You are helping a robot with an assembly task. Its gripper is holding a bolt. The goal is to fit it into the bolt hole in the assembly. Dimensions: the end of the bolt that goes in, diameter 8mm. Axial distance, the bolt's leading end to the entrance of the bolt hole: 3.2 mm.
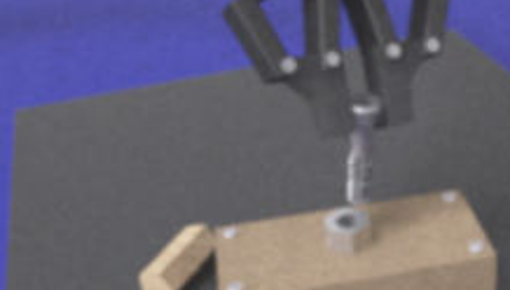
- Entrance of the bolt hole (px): [347, 220]
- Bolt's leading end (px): [358, 198]
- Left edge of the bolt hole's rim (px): [335, 221]
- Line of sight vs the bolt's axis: 54°
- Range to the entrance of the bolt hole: 28.6 cm
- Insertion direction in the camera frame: [0.03, 0.88, 0.47]
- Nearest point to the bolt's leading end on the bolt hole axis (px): [346, 213]
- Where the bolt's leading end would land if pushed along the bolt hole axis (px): [359, 205]
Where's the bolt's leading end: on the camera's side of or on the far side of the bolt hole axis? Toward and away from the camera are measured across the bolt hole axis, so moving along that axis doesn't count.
Far side
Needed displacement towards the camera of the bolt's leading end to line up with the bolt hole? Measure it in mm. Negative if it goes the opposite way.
+8.8
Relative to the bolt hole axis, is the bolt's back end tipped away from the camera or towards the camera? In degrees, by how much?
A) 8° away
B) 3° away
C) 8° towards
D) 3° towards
D
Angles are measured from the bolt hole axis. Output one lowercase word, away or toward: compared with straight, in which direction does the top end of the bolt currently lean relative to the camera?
toward
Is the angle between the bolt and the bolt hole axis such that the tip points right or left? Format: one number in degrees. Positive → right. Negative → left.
-6
